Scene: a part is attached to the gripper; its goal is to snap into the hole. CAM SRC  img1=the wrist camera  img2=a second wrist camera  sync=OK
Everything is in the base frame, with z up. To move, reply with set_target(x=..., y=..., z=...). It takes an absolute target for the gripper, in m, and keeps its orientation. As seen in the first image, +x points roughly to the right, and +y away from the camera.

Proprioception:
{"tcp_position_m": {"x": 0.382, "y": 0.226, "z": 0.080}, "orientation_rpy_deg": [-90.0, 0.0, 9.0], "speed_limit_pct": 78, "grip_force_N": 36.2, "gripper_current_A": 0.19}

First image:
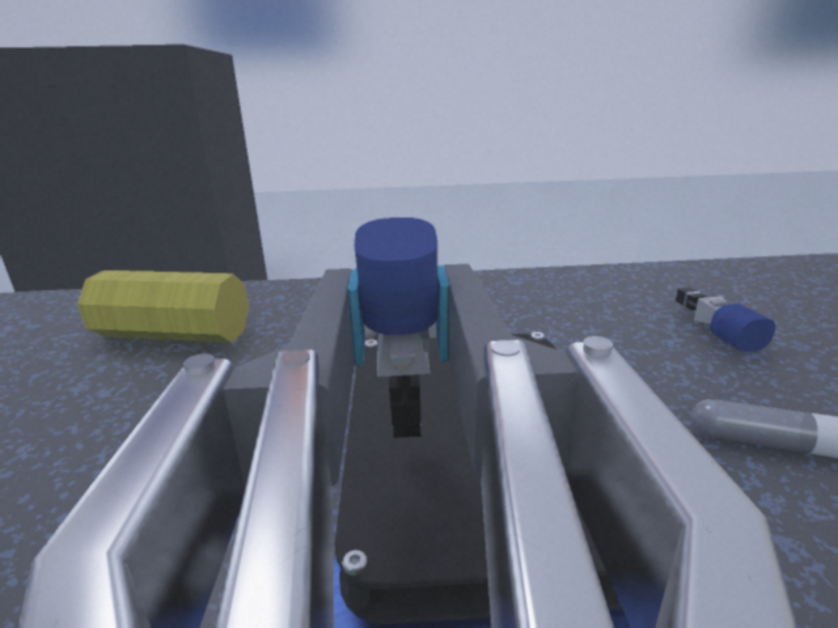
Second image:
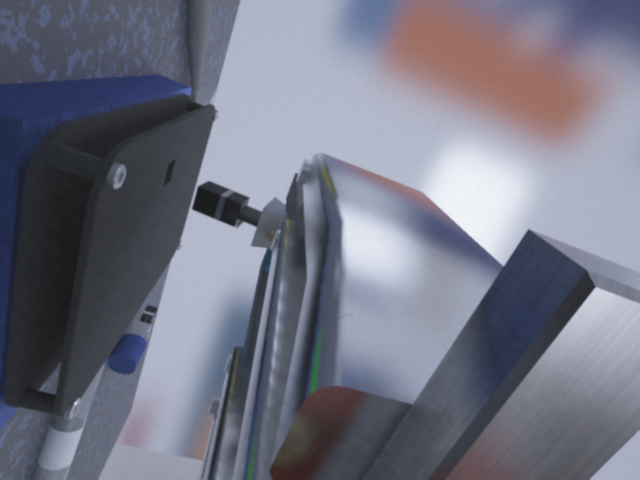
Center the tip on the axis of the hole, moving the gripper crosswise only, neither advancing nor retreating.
set_target(x=0.381, y=0.236, z=0.080)

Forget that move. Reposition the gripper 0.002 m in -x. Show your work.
Now at {"x": 0.382, "y": 0.226, "z": 0.080}
Move by {"x": -0.002, "y": 0.000, "z": 0.000}
x: 0.382 - 0.002 = 0.380
y: 0.226 + 0.000 = 0.226
z: 0.080 + 0.000 = 0.080
Final answer: set_target(x=0.380, y=0.226, z=0.080)
